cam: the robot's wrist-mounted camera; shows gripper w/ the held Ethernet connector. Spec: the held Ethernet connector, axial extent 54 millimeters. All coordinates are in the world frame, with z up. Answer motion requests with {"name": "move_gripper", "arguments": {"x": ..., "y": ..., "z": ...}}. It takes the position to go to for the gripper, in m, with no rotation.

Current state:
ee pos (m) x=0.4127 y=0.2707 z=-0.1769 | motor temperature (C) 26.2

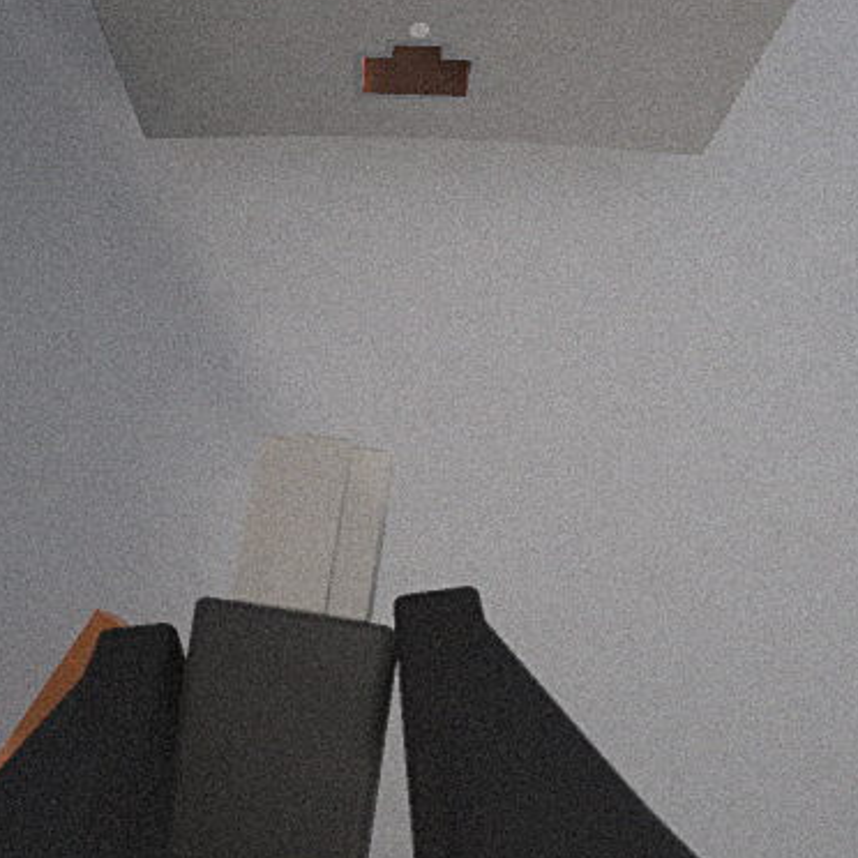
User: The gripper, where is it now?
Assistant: x=0.4127 y=0.2707 z=-0.1769
